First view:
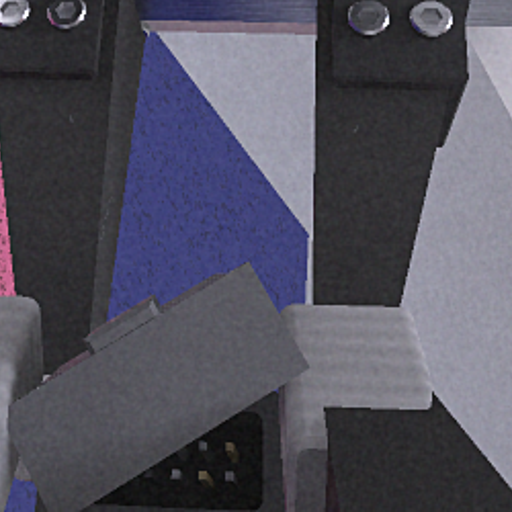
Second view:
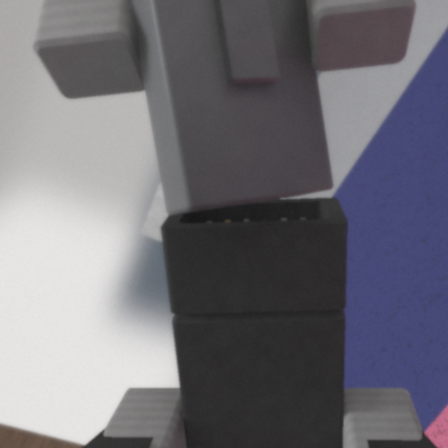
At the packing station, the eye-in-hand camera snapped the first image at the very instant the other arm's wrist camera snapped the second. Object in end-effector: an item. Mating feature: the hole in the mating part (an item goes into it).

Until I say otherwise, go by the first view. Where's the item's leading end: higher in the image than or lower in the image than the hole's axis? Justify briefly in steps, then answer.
Leading end at [158, 355], hole at [160, 456]
Gap along the axis ≈ 3.6 mm
Pushed straight in, it lands at [163, 363]
Its miss has a component of 93.1 px up in the image
Scale that way ≈ 11.32 px/mm
Offset = 93.1 / 11.32 = 8.2 mm
So: higher
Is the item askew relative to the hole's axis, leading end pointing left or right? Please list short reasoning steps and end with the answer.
Leading end at [158, 355]
20 mm back along its center line: [156, 379]
If it were straight, that would be at [125, 298]
The difference has a component of 30.1 px right
At about 13.34 px/mm, that's 30.1 / 13.34 = 2.3 mm
Its tail end leans asin(2.3 / 20) = 7° that way, so its leading end points left
So: left
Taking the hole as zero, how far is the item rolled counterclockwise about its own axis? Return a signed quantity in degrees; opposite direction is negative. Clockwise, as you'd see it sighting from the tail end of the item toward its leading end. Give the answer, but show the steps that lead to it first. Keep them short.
Across its leading end, its midline runs from [73, 407] to [241, 305]
Matched to the hole, that would run from [62, 352] to [255, 359]
So it's rolled about 32° counterclockwise
So: 32
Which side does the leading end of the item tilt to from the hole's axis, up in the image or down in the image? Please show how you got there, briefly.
Leading end at [158, 355]
20 mm back along its center line: [156, 379]
If it were straight, that would be at [125, 298]
The difference has a component of 78.6 px down in the image
At about 13.82 px/mm, that's 78.6 / 13.82 = 5.7 mm
Its tail end leans asin(5.7 / 20) = 17° that way, so its leading end points up in the image
So: up
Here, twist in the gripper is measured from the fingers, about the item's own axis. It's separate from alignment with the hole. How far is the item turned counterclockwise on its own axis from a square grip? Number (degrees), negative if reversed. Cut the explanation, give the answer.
31
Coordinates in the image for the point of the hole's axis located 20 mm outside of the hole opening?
[127, 423]
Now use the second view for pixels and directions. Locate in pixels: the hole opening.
[255, 211]
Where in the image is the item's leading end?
[252, 201]
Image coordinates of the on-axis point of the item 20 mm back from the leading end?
[222, 20]
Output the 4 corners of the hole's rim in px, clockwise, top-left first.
[188, 205], [324, 200], [331, 218], [177, 223]
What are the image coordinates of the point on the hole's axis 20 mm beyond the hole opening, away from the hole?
[247, 45]
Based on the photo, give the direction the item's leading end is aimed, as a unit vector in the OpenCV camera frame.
[0.16, 0.98, 0.07]
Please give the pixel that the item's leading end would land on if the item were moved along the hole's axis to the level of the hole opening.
[254, 232]
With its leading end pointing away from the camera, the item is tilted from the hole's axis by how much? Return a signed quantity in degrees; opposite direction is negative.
-17
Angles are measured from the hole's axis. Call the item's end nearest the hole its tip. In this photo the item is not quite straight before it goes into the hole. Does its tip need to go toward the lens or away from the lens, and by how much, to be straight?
Away from the lens, 17°
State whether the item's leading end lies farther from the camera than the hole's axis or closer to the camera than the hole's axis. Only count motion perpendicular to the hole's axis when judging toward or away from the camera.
closer
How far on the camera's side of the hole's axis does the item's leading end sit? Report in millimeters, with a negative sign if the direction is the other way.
8.2
